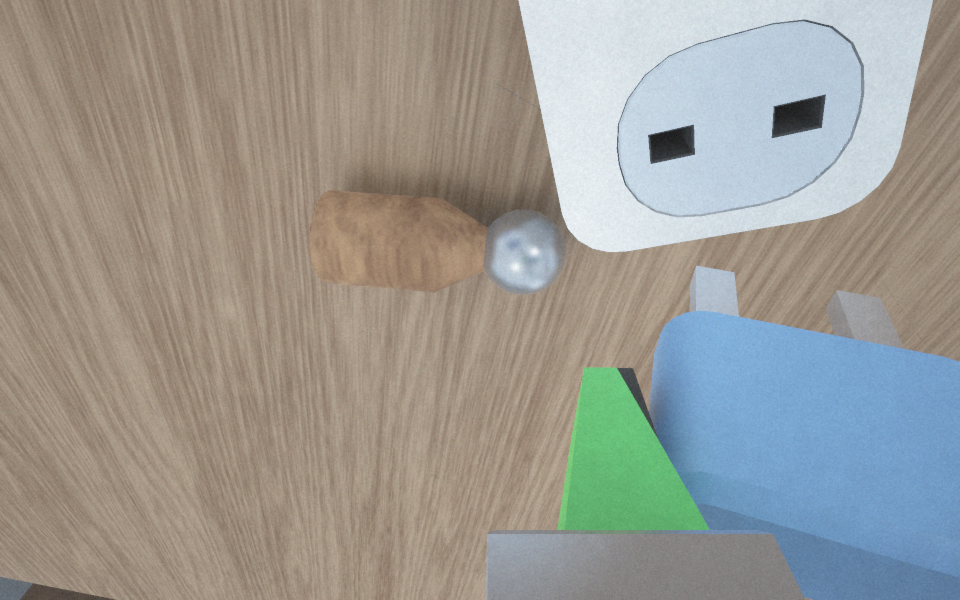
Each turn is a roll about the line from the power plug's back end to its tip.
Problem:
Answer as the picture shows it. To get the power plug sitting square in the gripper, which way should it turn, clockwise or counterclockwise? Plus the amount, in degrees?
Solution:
0°
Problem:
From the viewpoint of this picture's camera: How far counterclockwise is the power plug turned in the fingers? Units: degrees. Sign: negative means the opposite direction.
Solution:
0
